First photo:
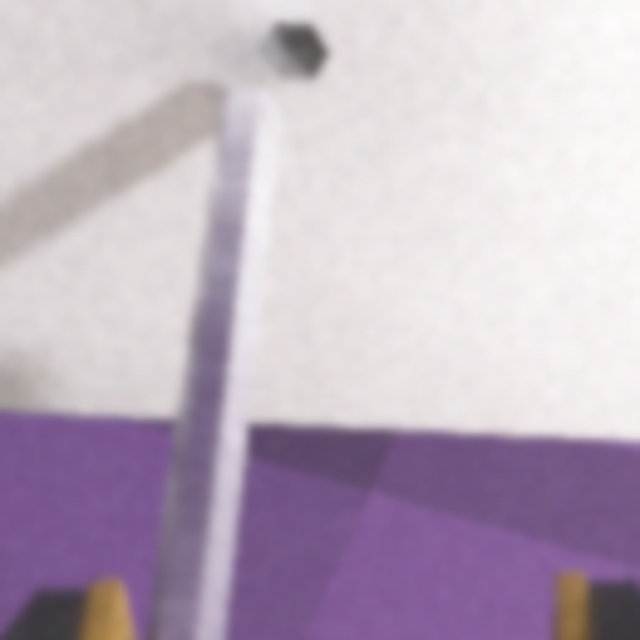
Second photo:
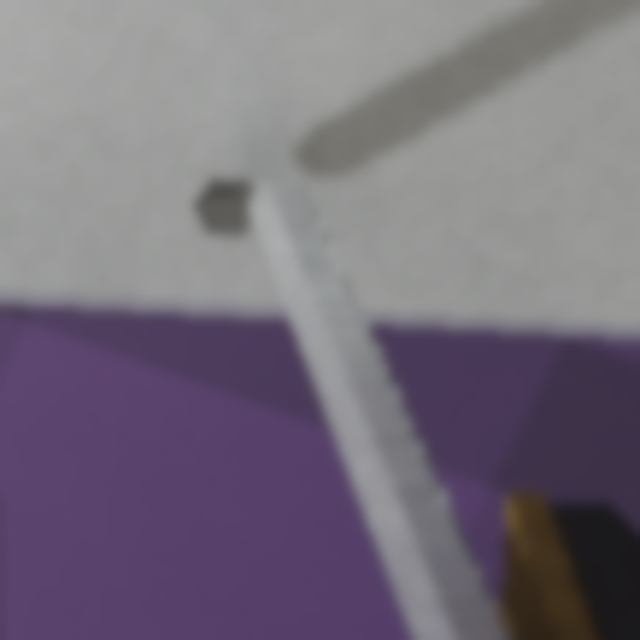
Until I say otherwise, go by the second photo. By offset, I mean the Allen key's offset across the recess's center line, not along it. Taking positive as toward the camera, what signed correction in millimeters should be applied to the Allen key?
-1 mm
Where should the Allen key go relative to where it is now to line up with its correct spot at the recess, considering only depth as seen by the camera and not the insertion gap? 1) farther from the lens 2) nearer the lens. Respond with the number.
1
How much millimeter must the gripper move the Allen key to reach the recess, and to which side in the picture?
3 mm to the left
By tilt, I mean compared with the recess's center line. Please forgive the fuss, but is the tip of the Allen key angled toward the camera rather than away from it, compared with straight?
No
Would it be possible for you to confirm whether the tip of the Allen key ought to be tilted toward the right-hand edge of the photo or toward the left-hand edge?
It ought to be tilted toward the right-hand edge.
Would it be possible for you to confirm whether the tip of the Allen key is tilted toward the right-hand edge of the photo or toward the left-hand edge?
It is tilted toward the left-hand edge.
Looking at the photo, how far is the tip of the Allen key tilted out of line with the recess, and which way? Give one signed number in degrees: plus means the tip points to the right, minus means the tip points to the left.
-3°
